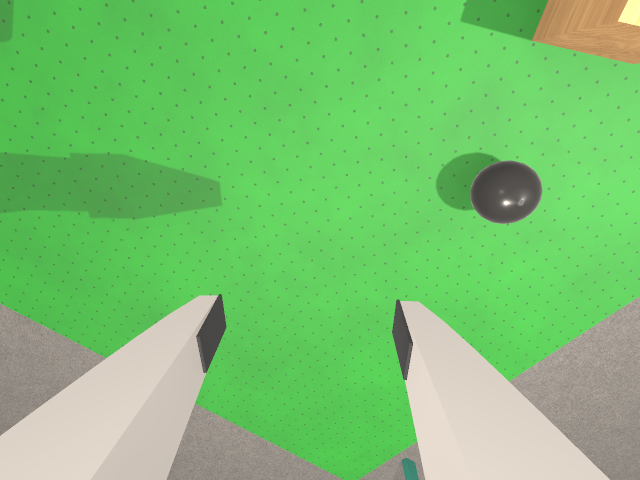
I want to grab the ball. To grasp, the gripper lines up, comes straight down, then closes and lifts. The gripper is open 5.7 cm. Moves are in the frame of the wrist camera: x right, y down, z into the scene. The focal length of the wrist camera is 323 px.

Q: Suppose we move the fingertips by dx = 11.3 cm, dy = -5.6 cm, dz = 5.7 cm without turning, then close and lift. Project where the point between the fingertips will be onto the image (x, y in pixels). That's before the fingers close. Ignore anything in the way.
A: [533, 179]

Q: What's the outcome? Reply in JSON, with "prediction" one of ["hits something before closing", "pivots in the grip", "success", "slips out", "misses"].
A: {"prediction": "misses"}

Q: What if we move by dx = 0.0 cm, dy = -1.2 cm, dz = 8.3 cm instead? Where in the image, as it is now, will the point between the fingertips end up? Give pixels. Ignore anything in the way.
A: [313, 260]

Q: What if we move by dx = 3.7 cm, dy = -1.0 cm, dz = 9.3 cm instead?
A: [373, 264]
